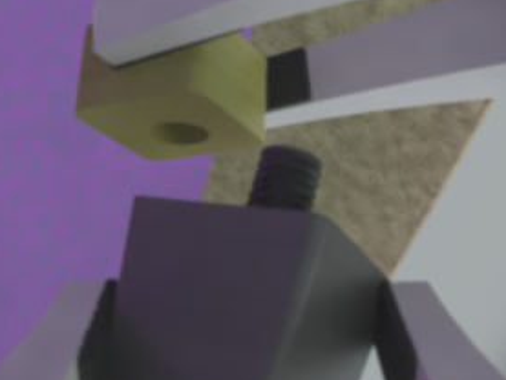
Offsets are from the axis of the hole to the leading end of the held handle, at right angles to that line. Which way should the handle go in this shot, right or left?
It should go left.
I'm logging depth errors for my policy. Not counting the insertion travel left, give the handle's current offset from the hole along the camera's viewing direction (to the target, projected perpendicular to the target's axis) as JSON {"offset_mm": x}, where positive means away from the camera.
{"offset_mm": -16}
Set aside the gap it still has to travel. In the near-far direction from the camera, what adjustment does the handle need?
Move it farther from the camera.
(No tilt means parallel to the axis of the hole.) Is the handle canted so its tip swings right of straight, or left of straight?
Right
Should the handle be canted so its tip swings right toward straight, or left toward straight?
Left
